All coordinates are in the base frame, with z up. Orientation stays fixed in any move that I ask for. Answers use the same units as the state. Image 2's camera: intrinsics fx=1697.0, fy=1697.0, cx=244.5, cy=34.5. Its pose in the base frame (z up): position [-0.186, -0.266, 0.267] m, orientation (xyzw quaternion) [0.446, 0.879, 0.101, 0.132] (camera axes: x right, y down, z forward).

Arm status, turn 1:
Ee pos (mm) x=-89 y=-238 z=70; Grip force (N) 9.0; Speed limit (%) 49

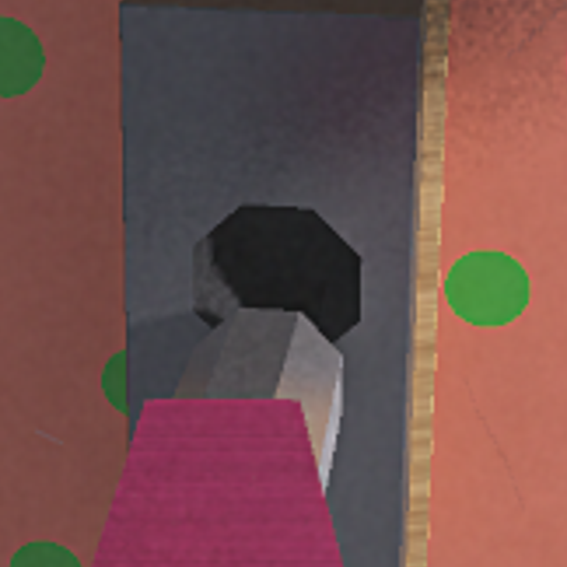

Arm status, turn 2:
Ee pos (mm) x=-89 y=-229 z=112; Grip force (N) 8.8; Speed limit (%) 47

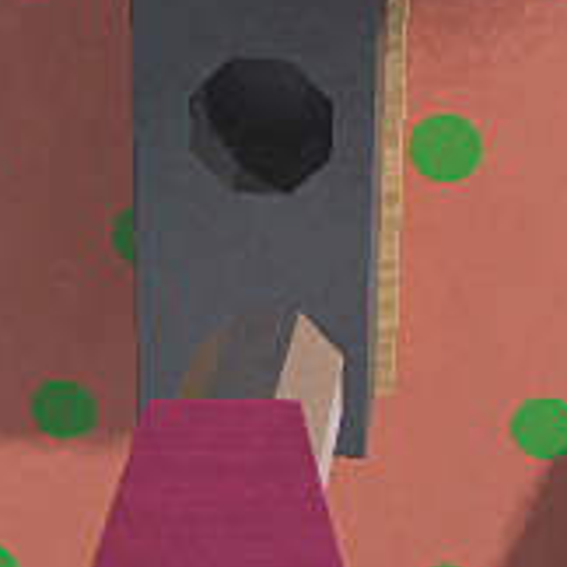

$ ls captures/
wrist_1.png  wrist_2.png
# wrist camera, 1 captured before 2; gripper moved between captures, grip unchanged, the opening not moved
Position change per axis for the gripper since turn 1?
x=0 y=9 z=42
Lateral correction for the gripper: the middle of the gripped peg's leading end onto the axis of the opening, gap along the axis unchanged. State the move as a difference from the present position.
x=-9 y=-15 z=0
